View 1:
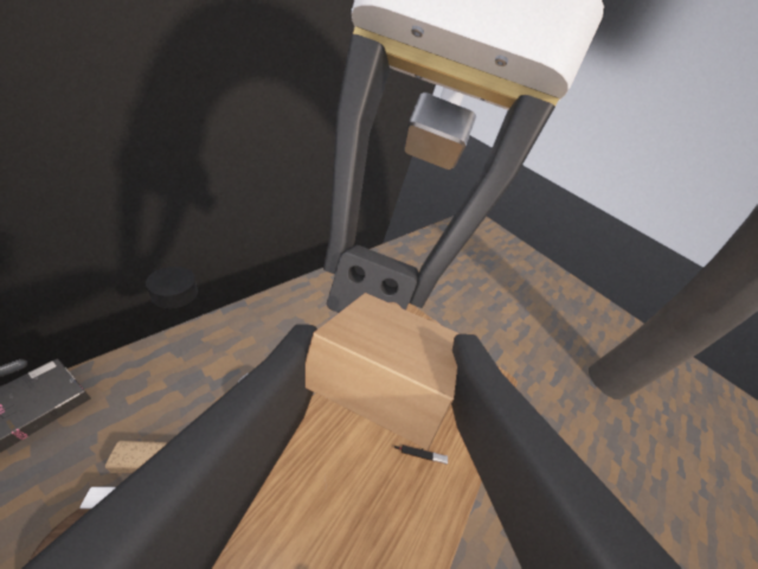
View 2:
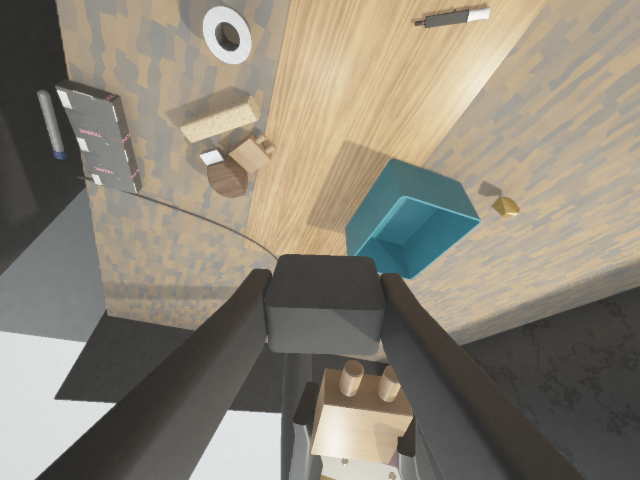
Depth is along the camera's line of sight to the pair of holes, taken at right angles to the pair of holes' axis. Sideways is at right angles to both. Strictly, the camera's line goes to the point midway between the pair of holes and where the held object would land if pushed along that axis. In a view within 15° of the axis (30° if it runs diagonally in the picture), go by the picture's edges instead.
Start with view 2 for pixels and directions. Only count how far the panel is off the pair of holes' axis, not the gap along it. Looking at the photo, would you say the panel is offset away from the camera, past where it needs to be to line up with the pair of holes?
Yes

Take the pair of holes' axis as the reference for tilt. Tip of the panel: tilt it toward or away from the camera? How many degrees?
Toward, 2°

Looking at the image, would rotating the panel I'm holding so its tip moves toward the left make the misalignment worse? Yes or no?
No

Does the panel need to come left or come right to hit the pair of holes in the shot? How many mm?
Left, 21.6 mm
